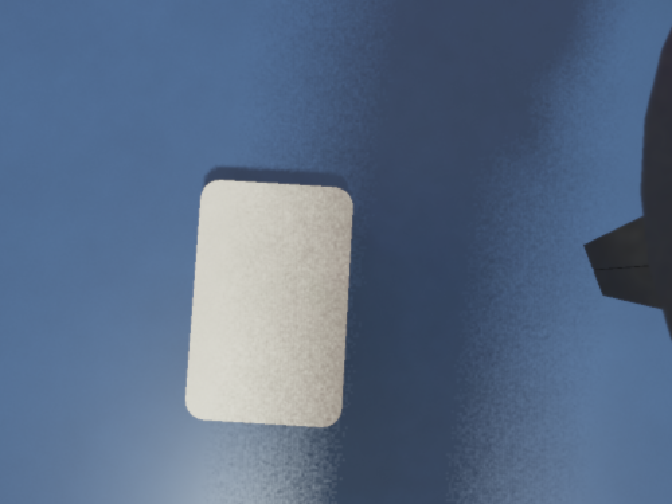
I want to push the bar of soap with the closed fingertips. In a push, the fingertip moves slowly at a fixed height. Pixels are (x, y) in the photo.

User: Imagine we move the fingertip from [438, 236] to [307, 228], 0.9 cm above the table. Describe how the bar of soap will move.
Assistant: It slides, and turns counterclockwise by about 20° (seen from above).
